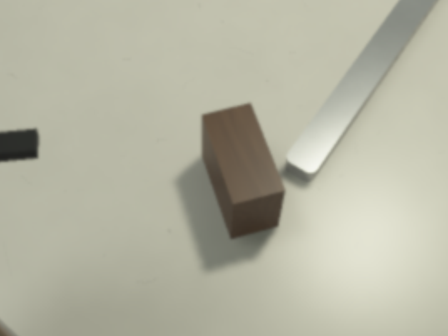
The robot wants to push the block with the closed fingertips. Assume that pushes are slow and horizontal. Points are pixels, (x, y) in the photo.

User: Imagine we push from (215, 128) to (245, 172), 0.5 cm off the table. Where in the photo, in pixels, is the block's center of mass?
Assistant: (240, 171)

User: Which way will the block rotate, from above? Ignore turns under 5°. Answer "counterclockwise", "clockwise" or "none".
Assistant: clockwise
